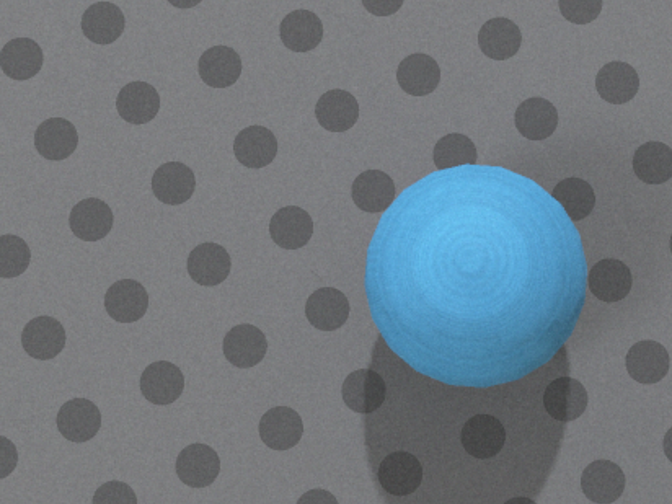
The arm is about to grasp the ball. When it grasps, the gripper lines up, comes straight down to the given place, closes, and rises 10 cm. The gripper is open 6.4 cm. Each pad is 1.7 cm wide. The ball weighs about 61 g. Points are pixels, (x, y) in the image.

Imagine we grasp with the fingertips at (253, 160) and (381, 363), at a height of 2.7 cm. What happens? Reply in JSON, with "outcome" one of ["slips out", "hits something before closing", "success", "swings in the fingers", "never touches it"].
{"outcome": "hits something before closing"}
